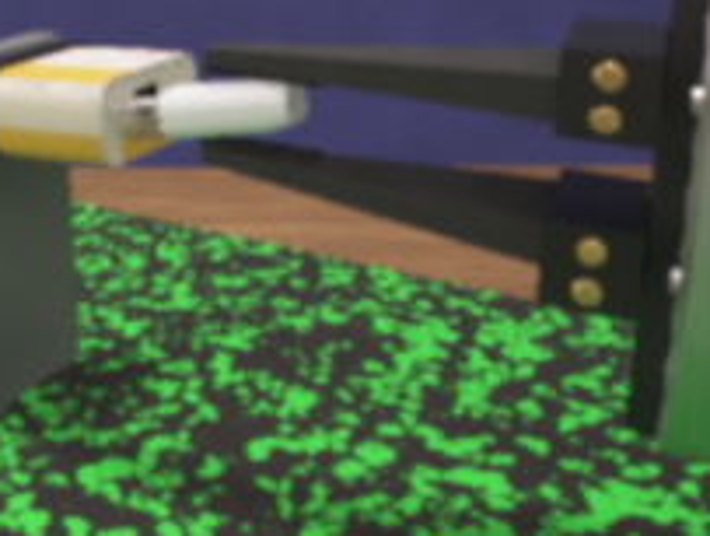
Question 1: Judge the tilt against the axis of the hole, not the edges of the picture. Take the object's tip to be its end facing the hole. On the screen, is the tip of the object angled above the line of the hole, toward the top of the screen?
No
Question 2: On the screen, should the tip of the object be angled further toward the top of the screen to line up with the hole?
Yes
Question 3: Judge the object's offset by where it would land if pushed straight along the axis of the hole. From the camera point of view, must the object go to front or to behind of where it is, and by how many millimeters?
To behind, 19.1 mm
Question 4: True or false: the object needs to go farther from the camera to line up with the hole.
True
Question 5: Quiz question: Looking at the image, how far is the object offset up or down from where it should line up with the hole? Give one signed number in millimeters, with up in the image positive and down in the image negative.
-5.2 mm
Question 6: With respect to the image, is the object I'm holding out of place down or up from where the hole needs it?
down
